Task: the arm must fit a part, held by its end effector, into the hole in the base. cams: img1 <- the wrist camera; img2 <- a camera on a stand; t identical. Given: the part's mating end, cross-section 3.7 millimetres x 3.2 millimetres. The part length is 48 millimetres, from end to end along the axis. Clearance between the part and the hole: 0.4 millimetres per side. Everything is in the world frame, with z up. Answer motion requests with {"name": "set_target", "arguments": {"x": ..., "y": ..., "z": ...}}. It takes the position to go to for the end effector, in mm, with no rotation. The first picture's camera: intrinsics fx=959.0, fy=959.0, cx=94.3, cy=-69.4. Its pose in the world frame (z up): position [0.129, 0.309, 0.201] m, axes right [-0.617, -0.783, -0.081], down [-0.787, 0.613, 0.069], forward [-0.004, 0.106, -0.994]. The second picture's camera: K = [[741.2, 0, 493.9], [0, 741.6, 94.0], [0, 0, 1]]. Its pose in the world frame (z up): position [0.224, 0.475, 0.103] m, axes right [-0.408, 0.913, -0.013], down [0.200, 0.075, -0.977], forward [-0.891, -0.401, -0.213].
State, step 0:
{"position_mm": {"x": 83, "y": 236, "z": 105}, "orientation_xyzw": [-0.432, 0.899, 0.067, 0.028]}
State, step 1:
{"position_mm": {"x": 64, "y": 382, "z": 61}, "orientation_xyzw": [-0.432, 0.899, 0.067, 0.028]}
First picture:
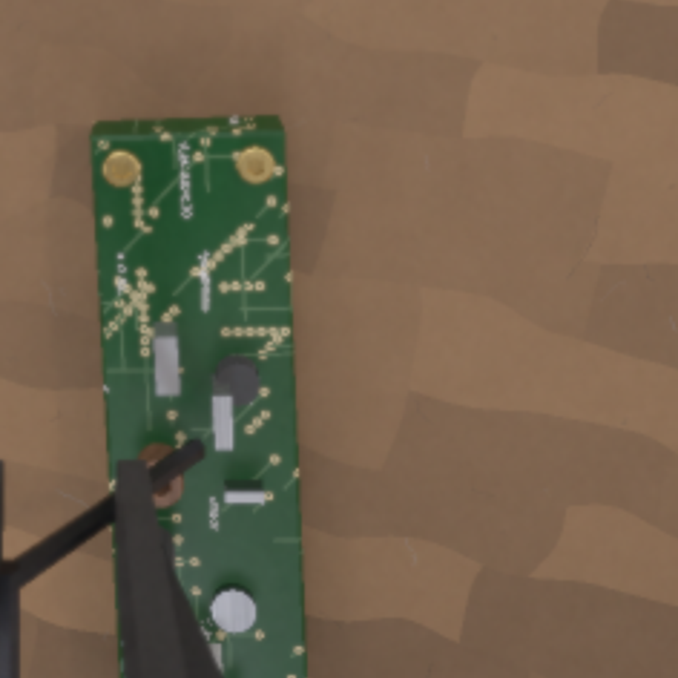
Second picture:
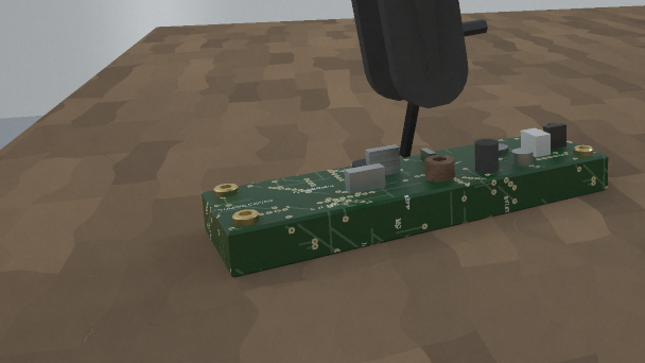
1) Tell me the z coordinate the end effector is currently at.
61 mm
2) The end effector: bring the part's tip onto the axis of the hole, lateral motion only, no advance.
{"name": "set_target", "arguments": {"x": 62, "y": 392, "z": 61}}
